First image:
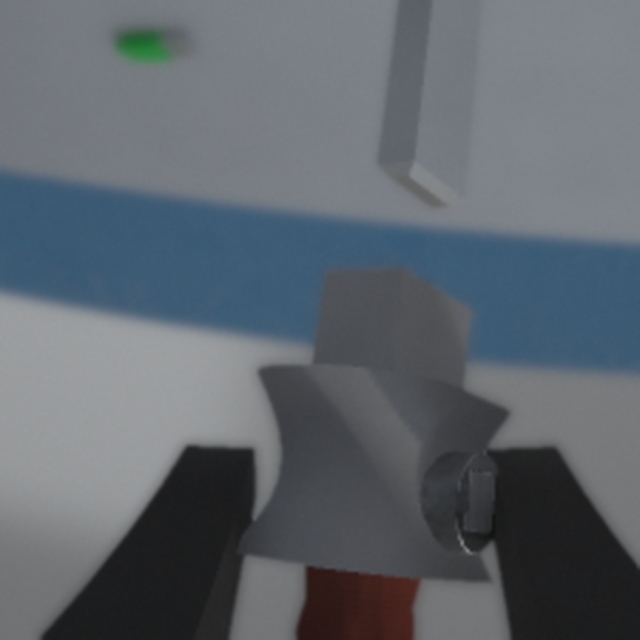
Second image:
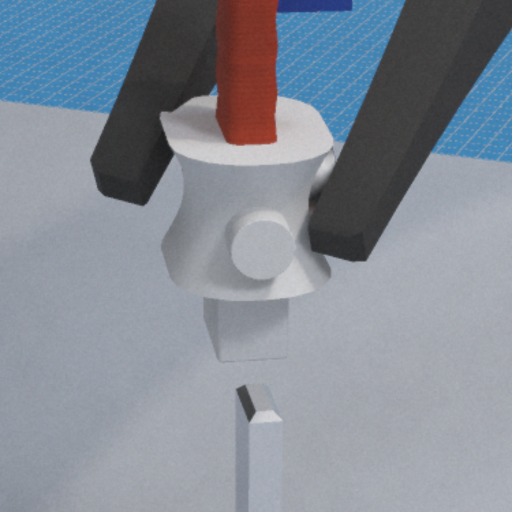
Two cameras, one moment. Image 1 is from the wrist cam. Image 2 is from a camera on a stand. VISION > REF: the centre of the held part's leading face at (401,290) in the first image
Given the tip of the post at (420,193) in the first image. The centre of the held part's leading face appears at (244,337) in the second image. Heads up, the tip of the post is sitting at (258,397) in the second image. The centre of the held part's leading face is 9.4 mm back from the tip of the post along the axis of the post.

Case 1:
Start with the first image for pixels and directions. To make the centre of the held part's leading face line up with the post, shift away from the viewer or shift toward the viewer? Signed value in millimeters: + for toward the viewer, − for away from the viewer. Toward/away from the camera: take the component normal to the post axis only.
3.0

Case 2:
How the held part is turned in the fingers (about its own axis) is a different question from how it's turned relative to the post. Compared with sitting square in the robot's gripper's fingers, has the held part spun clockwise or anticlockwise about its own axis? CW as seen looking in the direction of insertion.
anticlockwise

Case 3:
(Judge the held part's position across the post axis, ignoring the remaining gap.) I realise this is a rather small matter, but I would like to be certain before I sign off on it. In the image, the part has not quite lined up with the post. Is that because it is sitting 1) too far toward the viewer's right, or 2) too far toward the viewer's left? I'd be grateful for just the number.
2

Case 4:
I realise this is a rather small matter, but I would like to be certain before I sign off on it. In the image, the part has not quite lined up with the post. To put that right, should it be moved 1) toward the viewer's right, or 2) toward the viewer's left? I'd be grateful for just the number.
1
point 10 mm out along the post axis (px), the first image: (409,289)
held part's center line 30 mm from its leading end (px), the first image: (362,592)
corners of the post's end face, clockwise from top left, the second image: (245,384), (261,383), (273,410), (256,411)
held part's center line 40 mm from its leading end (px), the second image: (246,33)
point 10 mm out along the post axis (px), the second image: (259,325)
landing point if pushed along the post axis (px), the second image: (244,405)
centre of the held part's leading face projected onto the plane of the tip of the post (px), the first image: (412,202)

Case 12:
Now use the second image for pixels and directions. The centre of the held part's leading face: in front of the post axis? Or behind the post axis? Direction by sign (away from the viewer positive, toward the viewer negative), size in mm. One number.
-2.5

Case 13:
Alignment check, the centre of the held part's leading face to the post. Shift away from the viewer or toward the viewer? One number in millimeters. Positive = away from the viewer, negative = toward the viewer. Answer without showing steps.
2.5
